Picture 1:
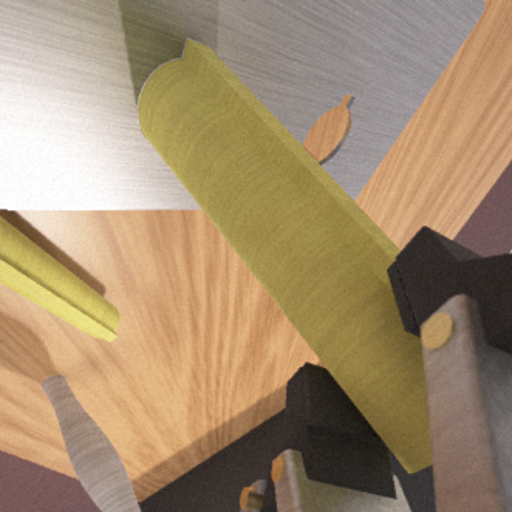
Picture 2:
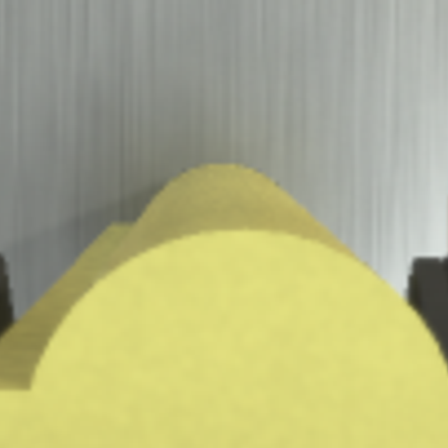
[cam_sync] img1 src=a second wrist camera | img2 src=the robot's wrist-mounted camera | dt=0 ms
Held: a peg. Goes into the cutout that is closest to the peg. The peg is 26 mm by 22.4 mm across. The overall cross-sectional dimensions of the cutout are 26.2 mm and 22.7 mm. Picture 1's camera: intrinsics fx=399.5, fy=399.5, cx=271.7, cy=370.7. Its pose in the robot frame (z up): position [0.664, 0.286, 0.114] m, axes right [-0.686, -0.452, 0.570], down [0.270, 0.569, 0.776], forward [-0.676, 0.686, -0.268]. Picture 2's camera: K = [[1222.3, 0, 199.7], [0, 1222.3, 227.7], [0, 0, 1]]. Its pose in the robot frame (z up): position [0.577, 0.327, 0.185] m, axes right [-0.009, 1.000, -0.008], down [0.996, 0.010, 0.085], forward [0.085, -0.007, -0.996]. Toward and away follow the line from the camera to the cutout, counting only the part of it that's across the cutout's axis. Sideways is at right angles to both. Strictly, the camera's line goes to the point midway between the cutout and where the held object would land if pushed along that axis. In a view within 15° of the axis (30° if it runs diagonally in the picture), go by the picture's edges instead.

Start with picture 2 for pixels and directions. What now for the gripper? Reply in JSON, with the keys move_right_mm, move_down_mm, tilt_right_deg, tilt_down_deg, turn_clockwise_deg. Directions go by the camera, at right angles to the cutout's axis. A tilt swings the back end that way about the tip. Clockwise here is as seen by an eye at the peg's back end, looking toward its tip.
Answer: {"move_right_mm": 0.0, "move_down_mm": 0.1, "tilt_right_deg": 0, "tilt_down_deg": 0, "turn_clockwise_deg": 0}

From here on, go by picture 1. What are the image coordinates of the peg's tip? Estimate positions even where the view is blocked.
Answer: (179,108)

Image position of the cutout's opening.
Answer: (178,108)

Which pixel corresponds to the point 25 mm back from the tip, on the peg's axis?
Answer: (232,171)

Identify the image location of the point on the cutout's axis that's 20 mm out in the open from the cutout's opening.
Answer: (220,157)

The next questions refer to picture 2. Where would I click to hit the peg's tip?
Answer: (221,247)

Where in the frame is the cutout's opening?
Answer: (221,247)

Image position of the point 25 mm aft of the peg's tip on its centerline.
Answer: (223,269)

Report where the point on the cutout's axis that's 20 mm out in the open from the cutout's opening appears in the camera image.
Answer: (223,264)

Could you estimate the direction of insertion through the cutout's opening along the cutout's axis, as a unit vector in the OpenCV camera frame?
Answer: [0.01, -0.09, 1.00]

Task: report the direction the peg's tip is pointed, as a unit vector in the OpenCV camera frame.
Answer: [0.01, -0.08, 1.00]

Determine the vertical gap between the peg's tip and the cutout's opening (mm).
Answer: 0.2 mm

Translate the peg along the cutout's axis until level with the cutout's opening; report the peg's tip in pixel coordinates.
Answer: (221,247)

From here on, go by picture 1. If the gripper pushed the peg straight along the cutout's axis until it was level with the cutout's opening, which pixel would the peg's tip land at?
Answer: (178,108)

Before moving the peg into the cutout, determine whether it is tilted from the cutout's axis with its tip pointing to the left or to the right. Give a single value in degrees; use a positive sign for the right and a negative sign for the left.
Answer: 0
